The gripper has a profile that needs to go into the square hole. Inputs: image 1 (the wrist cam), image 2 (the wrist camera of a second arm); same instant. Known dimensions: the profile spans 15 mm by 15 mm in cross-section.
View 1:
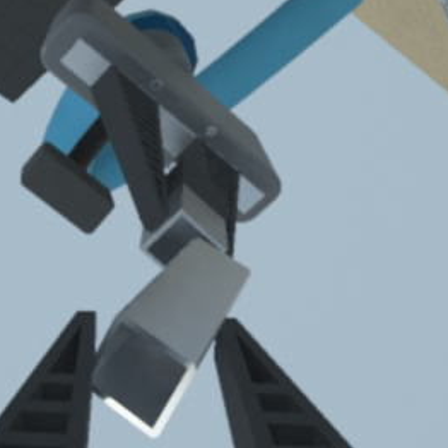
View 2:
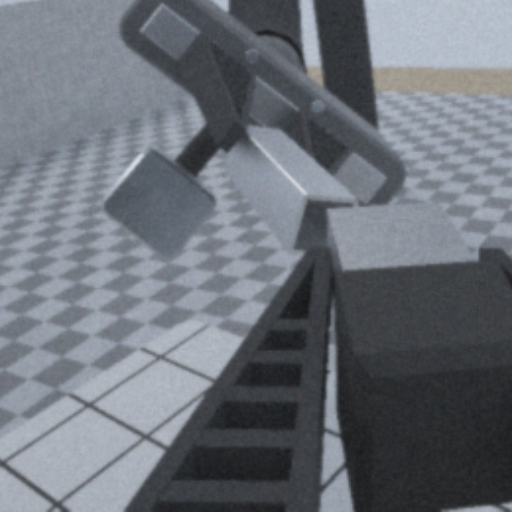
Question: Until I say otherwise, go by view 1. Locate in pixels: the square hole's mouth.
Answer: (183, 250)
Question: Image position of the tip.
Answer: (208, 279)
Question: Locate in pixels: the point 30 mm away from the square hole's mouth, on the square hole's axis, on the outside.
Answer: (181, 304)
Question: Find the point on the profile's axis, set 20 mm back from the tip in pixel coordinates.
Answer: (186, 309)
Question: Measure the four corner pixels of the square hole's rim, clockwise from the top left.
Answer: (145, 249), (182, 215), (221, 250), (184, 283)
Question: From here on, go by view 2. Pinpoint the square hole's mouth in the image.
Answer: (383, 256)
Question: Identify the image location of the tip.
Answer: (324, 226)
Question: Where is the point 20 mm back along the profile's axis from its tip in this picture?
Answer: (291, 191)
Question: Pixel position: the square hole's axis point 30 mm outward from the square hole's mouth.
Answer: (356, 185)
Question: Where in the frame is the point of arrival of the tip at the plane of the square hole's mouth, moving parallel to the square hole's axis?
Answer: (350, 339)
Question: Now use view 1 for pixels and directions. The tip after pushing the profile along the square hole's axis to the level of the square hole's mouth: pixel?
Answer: (205, 204)
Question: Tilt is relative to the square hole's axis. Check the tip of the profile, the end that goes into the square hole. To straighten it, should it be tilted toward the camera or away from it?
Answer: Toward the camera
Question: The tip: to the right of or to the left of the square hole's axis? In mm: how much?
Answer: 7 mm right
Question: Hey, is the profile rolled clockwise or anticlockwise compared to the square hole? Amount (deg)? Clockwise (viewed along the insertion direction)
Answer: 17° anticlockwise
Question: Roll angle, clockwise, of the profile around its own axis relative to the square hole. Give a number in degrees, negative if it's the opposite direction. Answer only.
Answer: -17
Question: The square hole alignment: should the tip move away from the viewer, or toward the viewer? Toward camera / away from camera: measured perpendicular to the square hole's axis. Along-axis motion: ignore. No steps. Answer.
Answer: away
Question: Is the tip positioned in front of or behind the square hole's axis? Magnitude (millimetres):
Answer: 15 mm in front
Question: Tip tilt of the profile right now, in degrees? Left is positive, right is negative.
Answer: -15°
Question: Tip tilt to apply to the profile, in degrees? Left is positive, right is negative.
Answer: +15°
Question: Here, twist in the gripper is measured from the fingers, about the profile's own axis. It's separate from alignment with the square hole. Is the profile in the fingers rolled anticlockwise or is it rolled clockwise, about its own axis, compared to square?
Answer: clockwise
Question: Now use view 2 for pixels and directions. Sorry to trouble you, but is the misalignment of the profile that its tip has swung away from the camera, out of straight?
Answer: Yes
